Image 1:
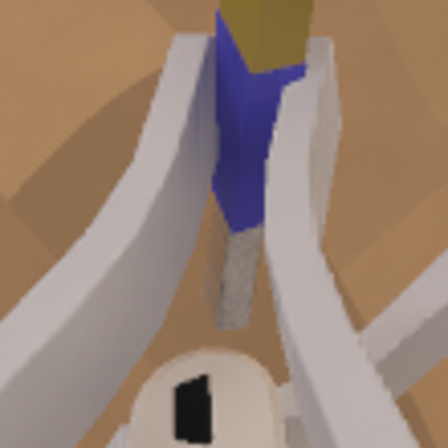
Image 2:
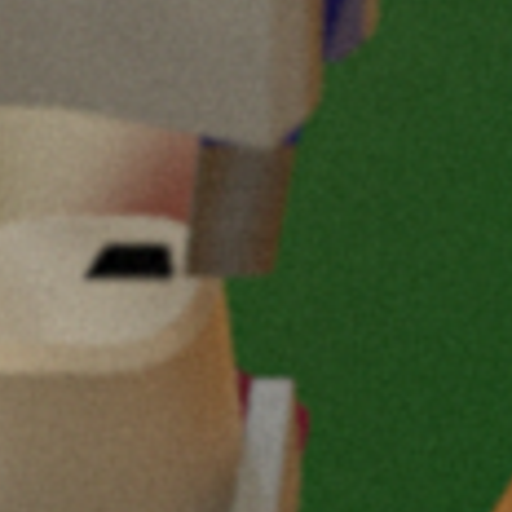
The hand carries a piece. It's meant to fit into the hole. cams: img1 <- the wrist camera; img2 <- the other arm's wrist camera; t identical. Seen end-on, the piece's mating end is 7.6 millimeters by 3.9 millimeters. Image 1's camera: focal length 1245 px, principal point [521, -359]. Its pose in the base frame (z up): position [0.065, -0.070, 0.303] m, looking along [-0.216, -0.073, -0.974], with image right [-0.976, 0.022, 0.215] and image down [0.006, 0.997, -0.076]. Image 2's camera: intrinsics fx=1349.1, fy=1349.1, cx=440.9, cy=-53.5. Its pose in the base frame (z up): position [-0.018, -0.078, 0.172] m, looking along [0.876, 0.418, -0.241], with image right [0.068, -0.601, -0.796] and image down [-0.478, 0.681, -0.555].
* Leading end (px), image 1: [224, 307]
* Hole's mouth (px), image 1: [192, 410]
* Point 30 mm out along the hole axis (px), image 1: [221, 254]
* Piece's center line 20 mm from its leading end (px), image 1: [241, 176]
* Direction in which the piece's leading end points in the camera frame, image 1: [-0.18, 0.93, 0.33]
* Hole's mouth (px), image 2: [132, 261]
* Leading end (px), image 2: [225, 259]
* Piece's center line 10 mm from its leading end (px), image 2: [238, 176]
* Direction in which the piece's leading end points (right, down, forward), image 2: [-0.19, 0.80, 0.58]
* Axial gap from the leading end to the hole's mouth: 4.5 mm
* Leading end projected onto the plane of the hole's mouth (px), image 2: [230, 294]
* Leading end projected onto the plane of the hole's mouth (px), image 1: [219, 328]

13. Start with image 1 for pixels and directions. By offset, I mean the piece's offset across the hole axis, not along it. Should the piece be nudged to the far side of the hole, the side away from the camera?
No

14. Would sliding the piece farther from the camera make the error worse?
Yes

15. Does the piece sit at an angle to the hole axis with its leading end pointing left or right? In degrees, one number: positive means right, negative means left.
+3

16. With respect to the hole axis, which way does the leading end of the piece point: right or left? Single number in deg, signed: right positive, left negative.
+3

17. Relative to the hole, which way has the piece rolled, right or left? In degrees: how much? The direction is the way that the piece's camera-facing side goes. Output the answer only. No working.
Right, 14°

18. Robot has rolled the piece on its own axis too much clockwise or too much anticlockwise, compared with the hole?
anticlockwise

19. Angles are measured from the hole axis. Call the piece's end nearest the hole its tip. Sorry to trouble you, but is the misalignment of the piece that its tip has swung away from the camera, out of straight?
No

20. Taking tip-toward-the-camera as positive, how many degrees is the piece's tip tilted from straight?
11 degrees
